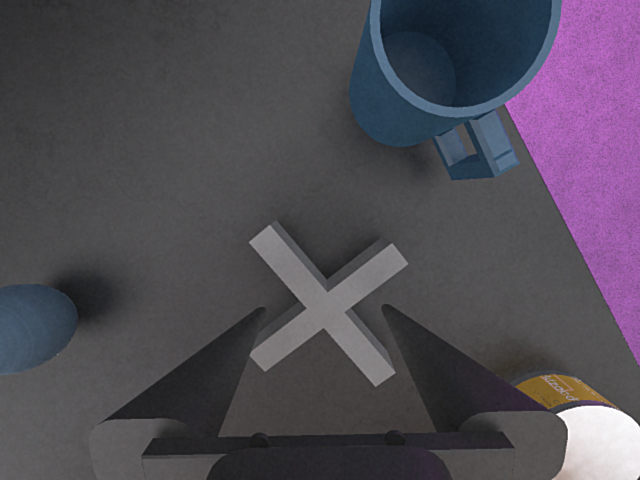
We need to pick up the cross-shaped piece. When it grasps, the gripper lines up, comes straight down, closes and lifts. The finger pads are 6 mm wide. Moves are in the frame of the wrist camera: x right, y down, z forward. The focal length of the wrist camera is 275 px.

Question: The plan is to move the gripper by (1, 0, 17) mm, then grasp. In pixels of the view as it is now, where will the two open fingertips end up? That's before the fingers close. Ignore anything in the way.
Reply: (272, 304) and (376, 302)

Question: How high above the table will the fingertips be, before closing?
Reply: 15 mm

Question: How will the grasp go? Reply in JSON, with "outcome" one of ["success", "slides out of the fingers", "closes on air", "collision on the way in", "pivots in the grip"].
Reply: {"outcome": "success"}

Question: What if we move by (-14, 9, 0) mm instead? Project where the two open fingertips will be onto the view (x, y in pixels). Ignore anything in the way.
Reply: (243, 325) and (358, 322)

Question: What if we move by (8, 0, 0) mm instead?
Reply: (279, 310) and (394, 308)

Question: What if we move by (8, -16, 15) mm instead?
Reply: (283, 281) and (388, 278)

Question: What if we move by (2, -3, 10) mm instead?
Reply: (272, 302) and (380, 299)

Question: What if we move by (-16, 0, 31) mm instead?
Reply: (252, 299) and (349, 297)
